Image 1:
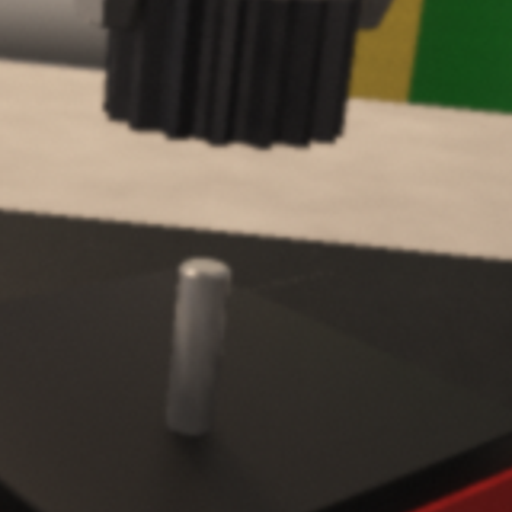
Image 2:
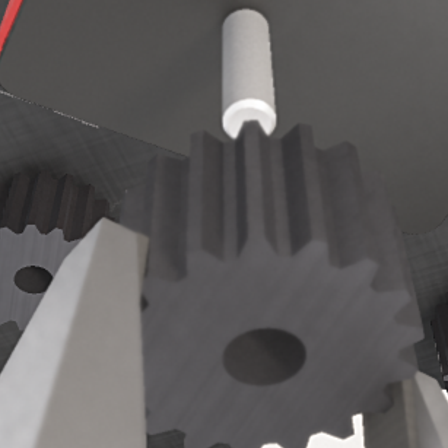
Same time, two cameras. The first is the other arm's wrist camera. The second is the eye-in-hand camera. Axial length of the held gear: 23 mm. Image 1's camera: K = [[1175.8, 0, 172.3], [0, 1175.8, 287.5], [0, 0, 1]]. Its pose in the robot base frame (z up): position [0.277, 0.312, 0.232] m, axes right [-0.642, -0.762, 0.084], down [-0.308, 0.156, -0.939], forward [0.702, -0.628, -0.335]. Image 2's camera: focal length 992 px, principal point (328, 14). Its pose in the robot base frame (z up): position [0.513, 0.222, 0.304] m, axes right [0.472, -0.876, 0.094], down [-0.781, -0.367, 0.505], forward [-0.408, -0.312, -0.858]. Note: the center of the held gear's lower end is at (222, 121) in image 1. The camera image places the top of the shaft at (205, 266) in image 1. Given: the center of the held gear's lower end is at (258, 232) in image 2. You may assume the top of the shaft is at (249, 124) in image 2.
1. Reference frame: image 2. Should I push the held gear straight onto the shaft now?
Yes. It's lined up and straight, so slide it straight on.
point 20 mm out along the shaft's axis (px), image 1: (216, 157)
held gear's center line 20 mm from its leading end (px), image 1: (235, 3)
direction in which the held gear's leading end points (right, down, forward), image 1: [-0.09, 0.94, 0.33]
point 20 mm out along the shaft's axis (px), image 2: (252, 202)
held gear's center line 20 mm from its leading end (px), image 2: (263, 337)
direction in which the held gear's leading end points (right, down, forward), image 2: [-0.10, -0.51, 0.86]
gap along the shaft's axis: 26 mm
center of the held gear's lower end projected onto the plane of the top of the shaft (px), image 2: (253, 125)
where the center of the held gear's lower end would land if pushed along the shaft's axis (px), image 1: (208, 265)
